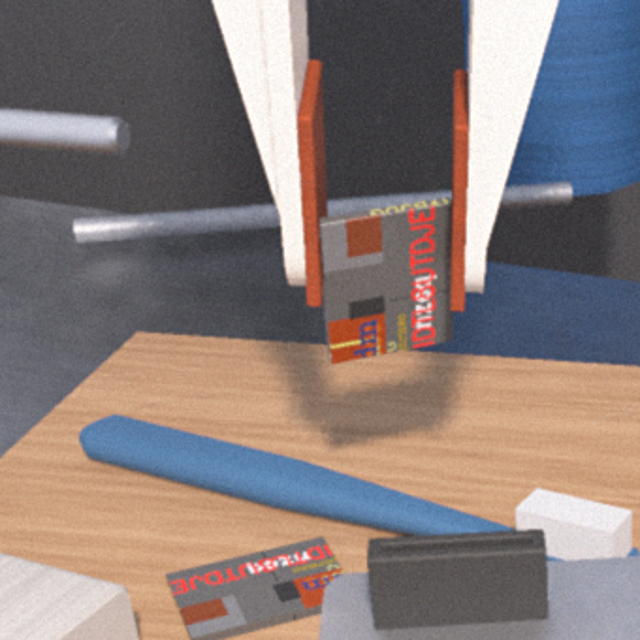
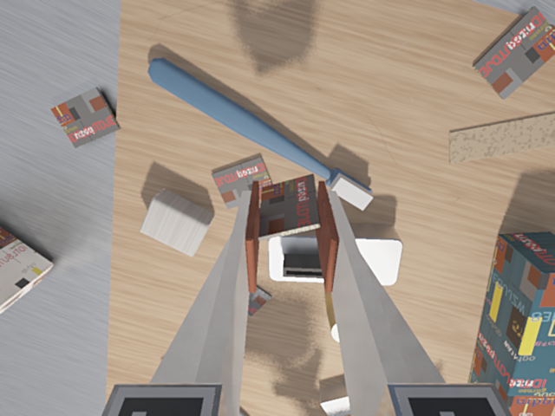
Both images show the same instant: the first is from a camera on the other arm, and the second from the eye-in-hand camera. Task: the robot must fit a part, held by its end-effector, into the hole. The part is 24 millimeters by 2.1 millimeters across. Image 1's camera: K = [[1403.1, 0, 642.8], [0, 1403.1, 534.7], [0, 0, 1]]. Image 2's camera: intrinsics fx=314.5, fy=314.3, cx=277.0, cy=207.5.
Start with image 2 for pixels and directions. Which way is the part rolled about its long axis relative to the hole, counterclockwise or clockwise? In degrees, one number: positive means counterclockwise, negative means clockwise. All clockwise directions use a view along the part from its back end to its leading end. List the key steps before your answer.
Across its leading end, its midline runs from (262, 188) to (314, 174)
Matched to the hole, that would run from (260, 182) to (314, 181)
So it's rolled about 18° counterclockwise
Answer: 18
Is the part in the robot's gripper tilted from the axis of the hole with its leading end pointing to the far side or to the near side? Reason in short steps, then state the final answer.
If it were straight, the part would be seen about 20° from end-on
It's seen about 36° from end-on
Its back end leans 36 - 20 = 16° to the far side, so its leading end points to the near side
Answer: Near side
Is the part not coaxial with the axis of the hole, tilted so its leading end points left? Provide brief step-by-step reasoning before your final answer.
Leading end at (287, 181)
30 mm back along its center line: (288, 228)
If it were straight, that would be at (283, 209)
The difference has a component of 4.8 px right
At about 2.73 px/mm, that's 4.8 / 2.73 = 1.8 mm
Its back end leans asin(1.8 / 30) = 3° that way, so its leading end points left
Answer: Yes
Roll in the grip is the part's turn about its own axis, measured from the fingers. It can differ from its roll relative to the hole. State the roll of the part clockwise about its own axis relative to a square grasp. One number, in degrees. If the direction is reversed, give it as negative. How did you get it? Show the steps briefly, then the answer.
Across its leading end, its midline runs from (262, 188) to (314, 174)
Square in the fingers, that would run from (260, 181) to (314, 182)
So it's rolled about 19° counterclockwise
Answer: -19
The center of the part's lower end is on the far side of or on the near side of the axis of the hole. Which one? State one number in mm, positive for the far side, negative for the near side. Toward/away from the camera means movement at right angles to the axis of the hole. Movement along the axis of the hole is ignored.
-55.9
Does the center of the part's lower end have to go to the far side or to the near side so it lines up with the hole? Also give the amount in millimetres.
55.9 mm to the far side
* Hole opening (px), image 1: (456, 543)
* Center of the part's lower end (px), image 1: (391, 349)
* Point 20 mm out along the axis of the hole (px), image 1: (449, 435)
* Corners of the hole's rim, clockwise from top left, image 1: (381, 543), (530, 535), (531, 543), (381, 551)
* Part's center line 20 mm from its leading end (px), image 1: (387, 265)
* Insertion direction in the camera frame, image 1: [-0.01, 0.85, 0.53]
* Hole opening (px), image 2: (308, 273)
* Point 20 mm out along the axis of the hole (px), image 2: (309, 298)
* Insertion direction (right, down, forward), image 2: [0.08, -0.41, 0.91]
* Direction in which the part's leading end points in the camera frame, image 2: [0.02, -0.65, 0.76]
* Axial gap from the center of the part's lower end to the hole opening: 9.8 mm
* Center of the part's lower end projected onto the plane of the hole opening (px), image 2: (288, 175)
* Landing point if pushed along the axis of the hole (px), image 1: (395, 395)
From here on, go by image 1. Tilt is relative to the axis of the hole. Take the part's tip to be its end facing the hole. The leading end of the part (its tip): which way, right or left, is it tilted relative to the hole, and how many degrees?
Left, 3°
